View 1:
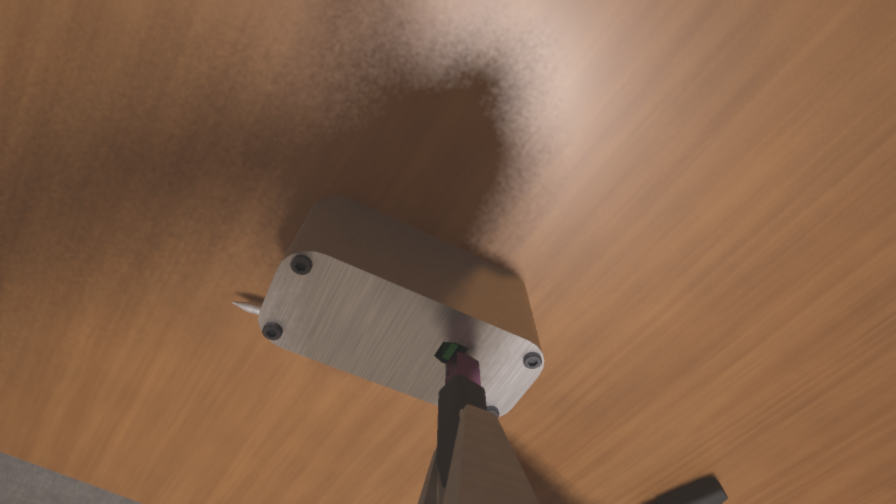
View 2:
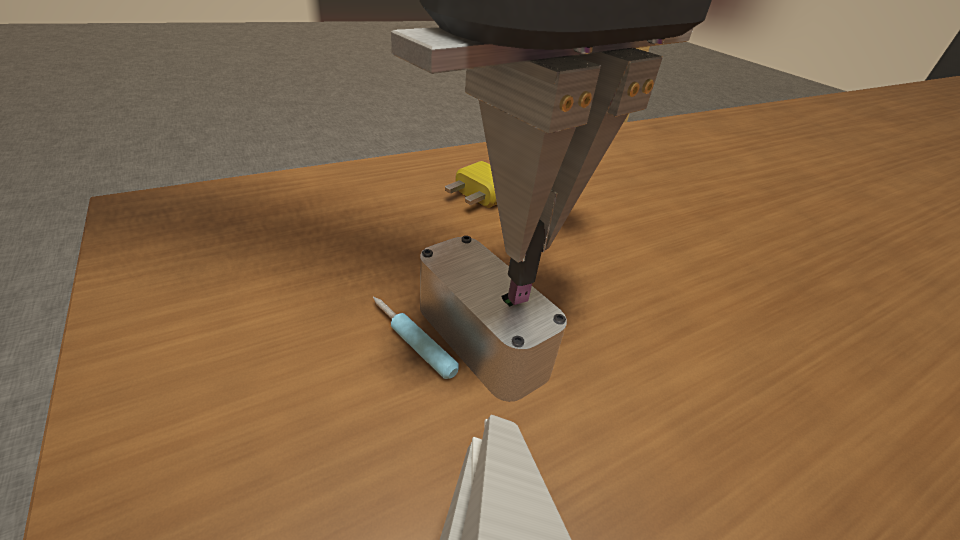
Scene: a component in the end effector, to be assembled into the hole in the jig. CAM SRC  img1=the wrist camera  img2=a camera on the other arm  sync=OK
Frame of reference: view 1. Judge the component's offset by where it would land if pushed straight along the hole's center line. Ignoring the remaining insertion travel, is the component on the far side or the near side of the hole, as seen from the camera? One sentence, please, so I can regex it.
It is on the far side.

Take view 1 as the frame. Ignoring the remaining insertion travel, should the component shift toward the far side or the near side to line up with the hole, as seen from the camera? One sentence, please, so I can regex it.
It should shift toward the near side.

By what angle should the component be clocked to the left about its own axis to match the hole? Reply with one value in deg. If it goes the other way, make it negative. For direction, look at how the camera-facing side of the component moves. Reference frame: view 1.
+9.1

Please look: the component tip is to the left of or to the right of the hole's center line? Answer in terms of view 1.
right

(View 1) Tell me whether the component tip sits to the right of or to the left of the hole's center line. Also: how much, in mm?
3.1 mm right
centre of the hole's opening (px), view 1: (450, 353)
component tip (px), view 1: (460, 363)
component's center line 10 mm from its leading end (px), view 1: (461, 386)
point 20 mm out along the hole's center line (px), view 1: (450, 404)
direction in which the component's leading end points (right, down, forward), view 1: [0.00, -0.44, 0.90]
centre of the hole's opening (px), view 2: (511, 298)
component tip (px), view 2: (516, 298)
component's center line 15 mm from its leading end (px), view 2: (522, 272)
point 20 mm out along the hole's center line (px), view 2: (517, 265)
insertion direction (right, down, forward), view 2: [-0.09, 0.77, 0.63]
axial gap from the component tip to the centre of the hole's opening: 2.6 mm
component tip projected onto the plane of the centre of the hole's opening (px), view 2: (516, 302)
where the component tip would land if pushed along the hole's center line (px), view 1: (460, 357)

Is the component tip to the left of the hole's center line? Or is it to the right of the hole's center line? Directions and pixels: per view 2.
right

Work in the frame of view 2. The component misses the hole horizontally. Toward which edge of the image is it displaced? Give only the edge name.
right
